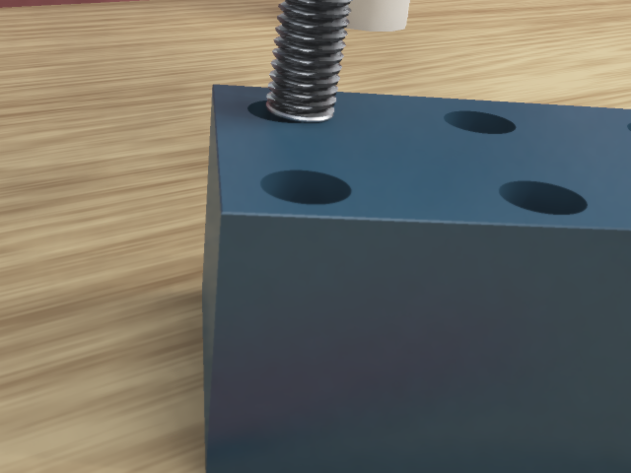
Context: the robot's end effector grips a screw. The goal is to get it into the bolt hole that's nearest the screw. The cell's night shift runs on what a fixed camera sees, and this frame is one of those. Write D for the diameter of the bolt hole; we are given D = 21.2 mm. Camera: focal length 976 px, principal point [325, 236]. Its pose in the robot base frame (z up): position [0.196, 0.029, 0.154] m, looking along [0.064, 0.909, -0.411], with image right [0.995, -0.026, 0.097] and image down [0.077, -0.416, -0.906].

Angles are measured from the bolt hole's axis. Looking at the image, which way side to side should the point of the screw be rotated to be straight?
Right
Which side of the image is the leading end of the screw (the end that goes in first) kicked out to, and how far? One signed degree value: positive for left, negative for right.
3°
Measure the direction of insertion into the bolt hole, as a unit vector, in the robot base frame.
[0.00, 0.00, -1.00]
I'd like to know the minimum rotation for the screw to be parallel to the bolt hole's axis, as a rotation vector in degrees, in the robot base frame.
[-1, -3, 0]
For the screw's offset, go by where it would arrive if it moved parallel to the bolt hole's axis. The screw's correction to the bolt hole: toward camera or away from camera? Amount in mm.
Away from camera, 1.7 mm.
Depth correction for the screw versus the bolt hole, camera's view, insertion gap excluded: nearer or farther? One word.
farther
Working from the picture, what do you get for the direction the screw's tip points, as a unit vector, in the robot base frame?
[-0.06, 0.02, -1.00]
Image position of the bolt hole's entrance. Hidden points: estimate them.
[284, 111]
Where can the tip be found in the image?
[299, 111]
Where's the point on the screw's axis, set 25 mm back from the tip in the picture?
[312, 24]
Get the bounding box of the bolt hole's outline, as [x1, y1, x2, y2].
[247, 99, 321, 123]
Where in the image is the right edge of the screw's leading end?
[331, 116]
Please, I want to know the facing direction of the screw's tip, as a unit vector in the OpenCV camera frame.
[-0.15, 0.89, 0.43]
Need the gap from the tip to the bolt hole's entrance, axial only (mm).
0.7 mm
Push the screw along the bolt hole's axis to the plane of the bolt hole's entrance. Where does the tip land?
[299, 114]
